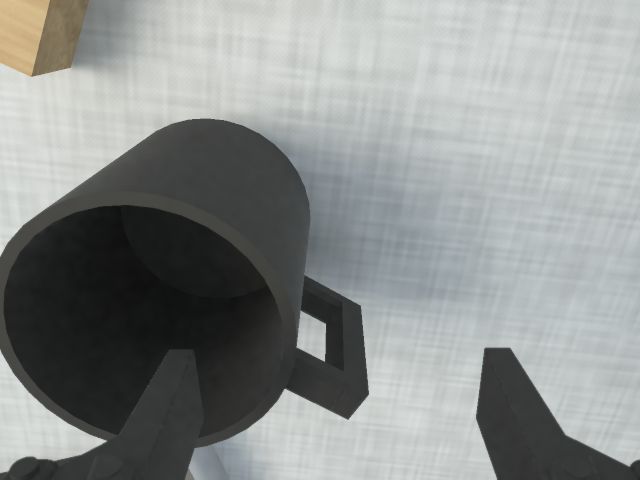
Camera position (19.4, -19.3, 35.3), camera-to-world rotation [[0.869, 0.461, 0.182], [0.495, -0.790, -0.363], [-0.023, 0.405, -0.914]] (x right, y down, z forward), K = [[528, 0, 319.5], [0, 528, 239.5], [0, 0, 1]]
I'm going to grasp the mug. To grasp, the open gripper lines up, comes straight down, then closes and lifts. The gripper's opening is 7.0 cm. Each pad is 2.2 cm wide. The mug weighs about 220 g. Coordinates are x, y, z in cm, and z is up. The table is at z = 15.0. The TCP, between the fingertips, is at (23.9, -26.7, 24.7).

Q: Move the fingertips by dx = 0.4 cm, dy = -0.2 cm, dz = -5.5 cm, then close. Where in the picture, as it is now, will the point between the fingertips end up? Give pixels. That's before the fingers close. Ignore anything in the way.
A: (345, 290)

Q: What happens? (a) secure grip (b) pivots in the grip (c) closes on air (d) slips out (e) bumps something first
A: a
